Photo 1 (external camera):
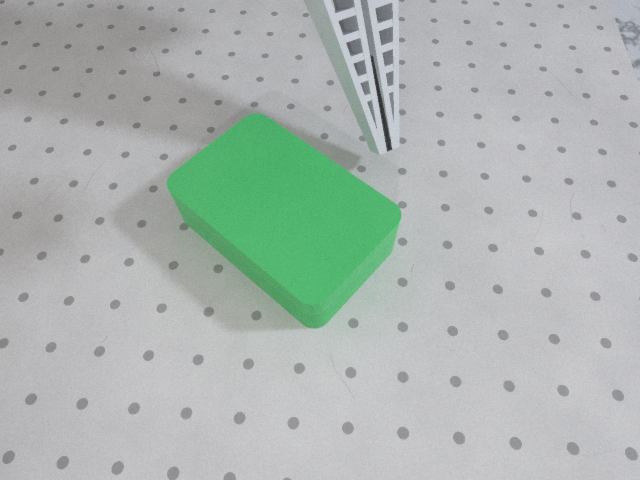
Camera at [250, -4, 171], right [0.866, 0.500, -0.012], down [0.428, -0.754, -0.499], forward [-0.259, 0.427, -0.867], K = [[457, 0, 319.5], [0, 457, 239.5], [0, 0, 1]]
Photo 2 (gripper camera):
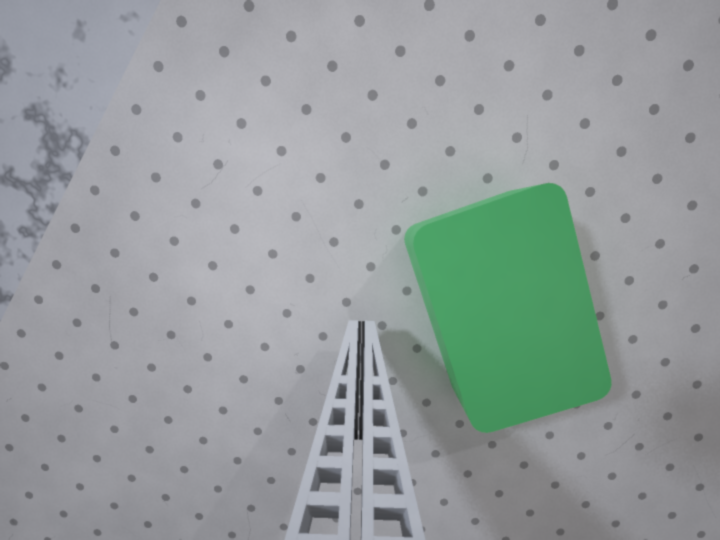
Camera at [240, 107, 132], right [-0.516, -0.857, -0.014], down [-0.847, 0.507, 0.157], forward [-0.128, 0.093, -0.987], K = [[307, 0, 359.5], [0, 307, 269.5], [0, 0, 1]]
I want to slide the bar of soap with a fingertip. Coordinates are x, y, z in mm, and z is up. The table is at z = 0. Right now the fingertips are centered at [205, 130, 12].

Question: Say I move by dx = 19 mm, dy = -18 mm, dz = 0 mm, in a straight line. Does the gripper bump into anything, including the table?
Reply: No.
